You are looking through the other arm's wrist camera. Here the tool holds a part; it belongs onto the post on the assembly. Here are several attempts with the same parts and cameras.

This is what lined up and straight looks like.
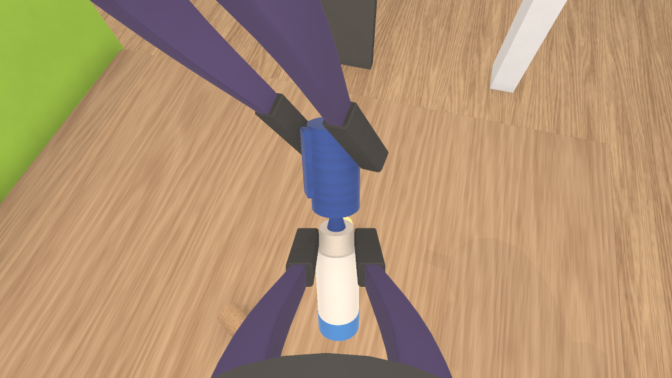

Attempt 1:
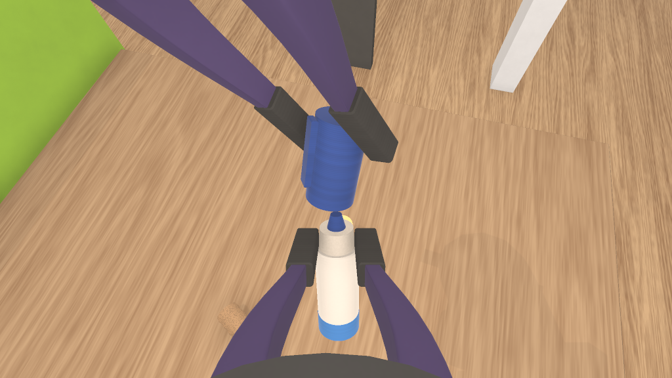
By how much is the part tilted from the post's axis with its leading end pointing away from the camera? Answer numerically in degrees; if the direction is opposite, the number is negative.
6.9

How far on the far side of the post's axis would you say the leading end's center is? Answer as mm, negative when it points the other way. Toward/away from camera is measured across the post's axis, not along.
0.9

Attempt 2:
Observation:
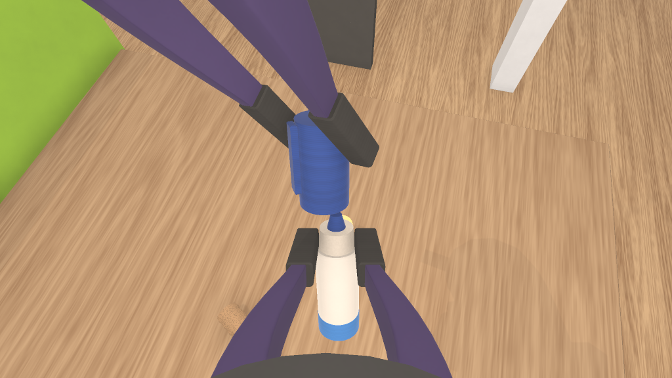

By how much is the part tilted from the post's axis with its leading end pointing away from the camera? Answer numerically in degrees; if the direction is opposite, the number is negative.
4.2

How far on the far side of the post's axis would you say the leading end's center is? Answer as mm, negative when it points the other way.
-1.8

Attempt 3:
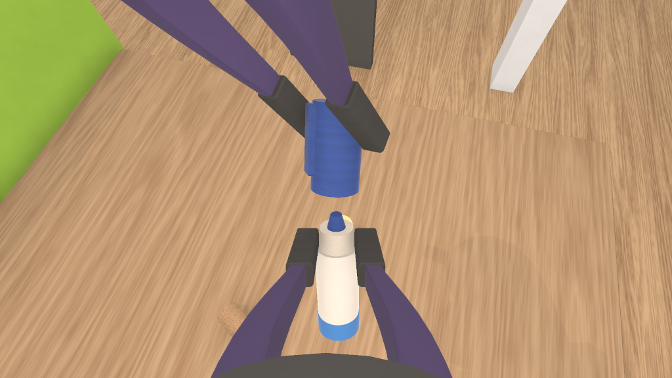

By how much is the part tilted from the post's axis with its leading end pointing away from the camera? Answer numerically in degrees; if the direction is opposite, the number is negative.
-6.8

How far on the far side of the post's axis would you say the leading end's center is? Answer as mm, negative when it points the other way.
2.3

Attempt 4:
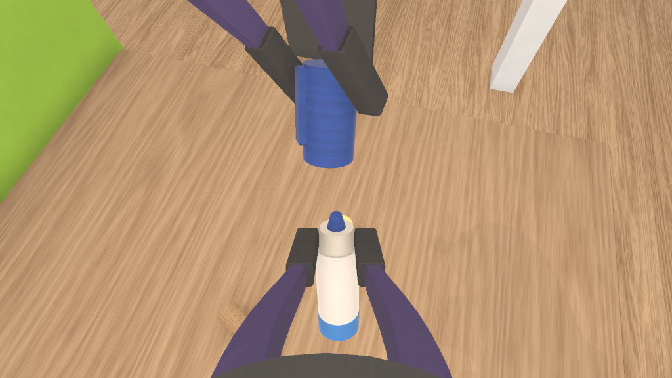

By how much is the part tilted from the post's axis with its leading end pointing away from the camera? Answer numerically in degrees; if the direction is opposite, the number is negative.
2.5

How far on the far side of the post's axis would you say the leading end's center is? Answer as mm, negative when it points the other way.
2.0

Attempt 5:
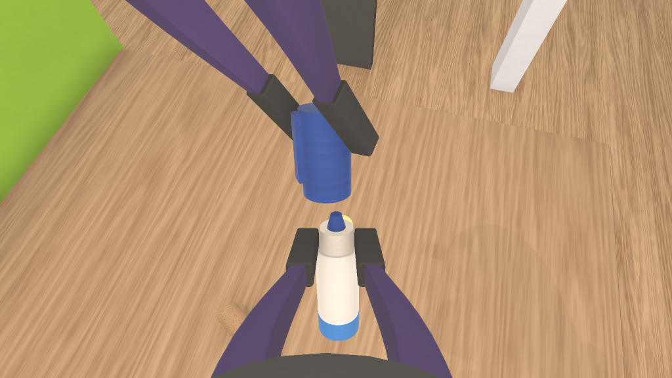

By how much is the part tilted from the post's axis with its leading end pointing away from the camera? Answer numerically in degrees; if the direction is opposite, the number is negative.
0.0

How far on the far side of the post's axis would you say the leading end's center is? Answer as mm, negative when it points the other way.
2.9

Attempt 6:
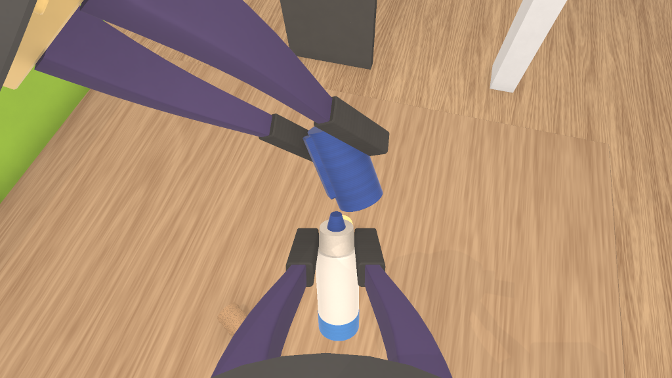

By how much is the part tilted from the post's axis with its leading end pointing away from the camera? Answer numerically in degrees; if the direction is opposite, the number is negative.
-2.5

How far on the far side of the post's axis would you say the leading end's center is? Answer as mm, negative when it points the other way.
6.1

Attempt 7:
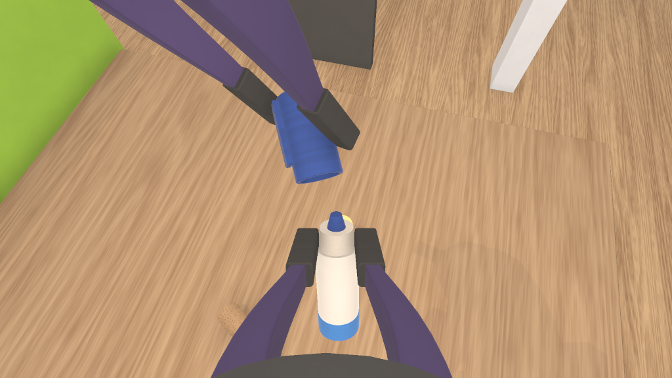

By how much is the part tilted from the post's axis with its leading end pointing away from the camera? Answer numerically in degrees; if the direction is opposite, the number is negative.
-30.4

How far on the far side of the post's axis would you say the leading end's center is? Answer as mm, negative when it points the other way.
4.1
